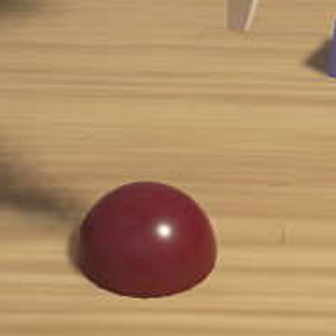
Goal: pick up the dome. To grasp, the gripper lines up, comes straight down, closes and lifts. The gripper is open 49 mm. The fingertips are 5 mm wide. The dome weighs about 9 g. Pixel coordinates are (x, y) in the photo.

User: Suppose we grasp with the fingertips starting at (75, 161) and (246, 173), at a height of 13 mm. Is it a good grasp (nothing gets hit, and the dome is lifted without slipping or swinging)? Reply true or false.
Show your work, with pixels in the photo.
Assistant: Way in: clear.
Between the pads: nothing. They close 7 mm to the side of it.
Answer: false
